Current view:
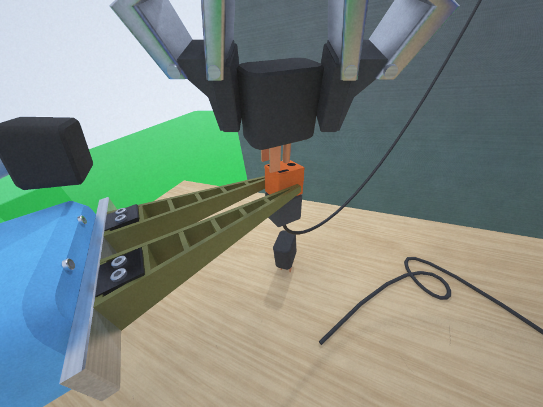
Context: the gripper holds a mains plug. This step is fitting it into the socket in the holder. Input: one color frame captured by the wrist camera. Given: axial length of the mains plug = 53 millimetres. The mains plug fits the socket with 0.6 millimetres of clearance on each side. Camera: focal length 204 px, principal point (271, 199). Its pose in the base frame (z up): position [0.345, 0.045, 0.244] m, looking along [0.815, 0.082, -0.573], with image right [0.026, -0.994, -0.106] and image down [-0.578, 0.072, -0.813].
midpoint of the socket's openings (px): (284, 166)
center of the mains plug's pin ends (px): (277, 163)
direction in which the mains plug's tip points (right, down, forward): [0.00, 0.71, 0.70]
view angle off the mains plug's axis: 55 deg
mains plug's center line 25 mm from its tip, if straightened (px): (278, 121)
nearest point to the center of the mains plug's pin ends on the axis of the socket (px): (284, 159)

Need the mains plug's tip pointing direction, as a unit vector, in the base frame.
[0.16, 0.11, -0.98]

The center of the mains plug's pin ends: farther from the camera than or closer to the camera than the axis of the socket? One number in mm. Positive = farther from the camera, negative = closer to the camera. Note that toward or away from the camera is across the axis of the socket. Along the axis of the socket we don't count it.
-8.0

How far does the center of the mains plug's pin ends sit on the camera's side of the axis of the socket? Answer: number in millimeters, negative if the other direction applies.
8.0

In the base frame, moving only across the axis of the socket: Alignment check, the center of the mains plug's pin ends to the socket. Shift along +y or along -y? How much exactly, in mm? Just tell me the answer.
4.3 mm -y

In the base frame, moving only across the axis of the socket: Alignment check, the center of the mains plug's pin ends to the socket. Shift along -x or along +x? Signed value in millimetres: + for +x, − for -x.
7.9

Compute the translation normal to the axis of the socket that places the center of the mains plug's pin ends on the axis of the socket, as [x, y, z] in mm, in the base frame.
[7.9, -4.3, -1.0]

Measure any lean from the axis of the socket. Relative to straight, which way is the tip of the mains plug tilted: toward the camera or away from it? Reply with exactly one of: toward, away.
away
